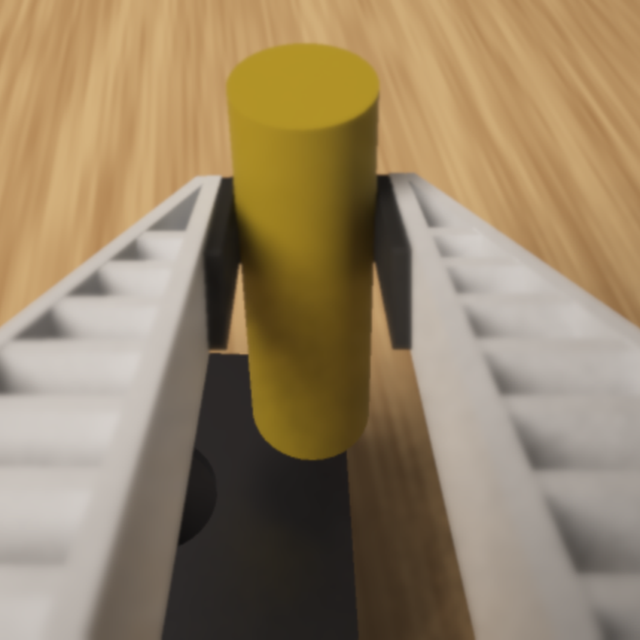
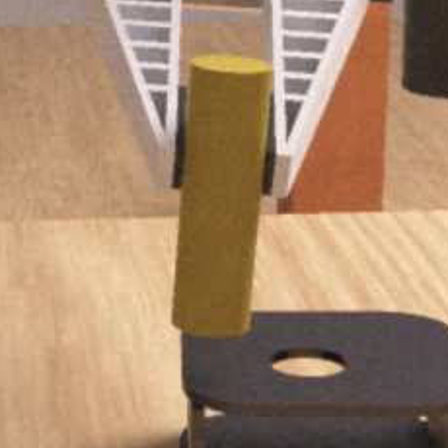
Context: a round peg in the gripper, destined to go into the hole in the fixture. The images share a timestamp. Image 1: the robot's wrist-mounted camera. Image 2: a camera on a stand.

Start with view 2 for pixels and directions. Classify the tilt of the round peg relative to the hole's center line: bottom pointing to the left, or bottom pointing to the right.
left

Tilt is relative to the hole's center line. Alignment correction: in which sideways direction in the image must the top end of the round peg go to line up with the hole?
Left

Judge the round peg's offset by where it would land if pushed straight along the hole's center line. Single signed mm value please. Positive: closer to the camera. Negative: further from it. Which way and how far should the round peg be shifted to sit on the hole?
-8.7

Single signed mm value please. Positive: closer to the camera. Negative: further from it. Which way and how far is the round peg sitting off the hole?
8.7
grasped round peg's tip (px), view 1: [310, 406]
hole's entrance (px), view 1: [158, 491]
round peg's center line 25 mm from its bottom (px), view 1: [307, 288]
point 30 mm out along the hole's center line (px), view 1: [148, 360]
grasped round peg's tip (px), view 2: [210, 323]
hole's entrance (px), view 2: [308, 361]
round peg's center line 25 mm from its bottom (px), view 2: [219, 214]
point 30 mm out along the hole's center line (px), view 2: [311, 233]
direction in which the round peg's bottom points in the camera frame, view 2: [-0.06, 0.96, 0.28]
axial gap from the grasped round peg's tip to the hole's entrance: 11.6 mm
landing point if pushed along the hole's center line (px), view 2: [209, 373]
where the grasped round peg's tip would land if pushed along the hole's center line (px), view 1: [306, 452]
